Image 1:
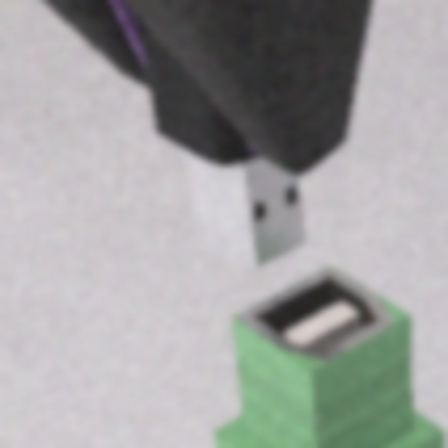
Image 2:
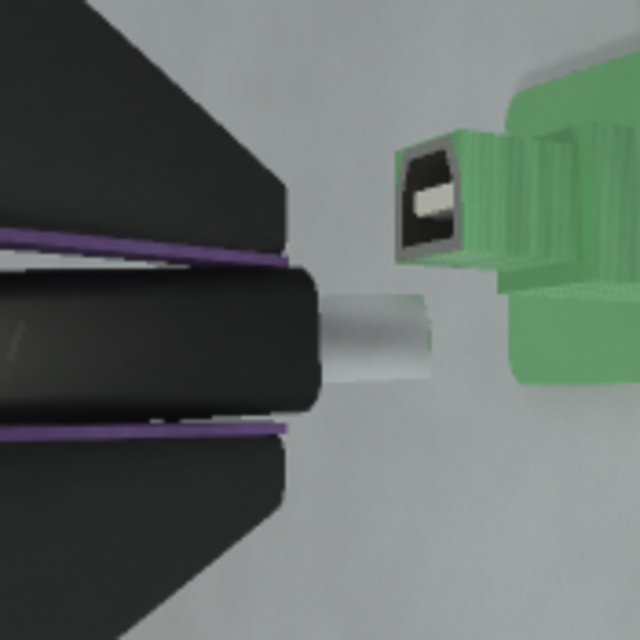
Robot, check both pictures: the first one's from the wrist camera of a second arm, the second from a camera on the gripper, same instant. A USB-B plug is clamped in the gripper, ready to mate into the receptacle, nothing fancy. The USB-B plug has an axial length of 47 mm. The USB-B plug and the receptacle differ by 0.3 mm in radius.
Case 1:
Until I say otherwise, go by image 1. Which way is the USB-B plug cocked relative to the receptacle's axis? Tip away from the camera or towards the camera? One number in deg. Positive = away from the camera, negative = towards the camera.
-2
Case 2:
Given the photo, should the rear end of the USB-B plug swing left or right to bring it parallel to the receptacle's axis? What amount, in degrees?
2° right
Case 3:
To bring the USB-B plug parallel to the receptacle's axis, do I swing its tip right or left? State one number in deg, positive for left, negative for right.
2
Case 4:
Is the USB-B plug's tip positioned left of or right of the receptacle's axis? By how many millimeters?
5.0 mm left
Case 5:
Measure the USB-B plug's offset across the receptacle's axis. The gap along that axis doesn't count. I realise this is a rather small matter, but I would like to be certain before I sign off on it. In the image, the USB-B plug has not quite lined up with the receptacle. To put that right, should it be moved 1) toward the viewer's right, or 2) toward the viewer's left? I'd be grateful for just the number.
1
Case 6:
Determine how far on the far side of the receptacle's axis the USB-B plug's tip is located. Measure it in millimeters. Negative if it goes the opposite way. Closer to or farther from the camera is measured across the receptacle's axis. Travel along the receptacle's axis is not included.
11.3
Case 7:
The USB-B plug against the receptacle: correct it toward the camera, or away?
toward the camera
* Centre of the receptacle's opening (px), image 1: [321, 315]
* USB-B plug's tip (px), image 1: [257, 243]
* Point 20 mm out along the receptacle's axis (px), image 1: [307, 113]
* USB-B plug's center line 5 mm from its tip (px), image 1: [251, 196]
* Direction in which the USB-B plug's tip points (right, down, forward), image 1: [0.10, 0.77, 0.63]
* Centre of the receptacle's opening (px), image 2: [427, 198]
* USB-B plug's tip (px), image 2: [408, 336]
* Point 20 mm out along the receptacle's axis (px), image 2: [218, 179]
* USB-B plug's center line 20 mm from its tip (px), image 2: [201, 343]
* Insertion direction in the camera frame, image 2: [0.90, 0.01, 0.44]
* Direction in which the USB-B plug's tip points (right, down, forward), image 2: [0.90, -0.05, 0.44]
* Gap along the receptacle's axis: 0.3 mm
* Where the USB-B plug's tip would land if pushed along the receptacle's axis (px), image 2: [411, 336]
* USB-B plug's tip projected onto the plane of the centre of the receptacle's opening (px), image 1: [257, 246]
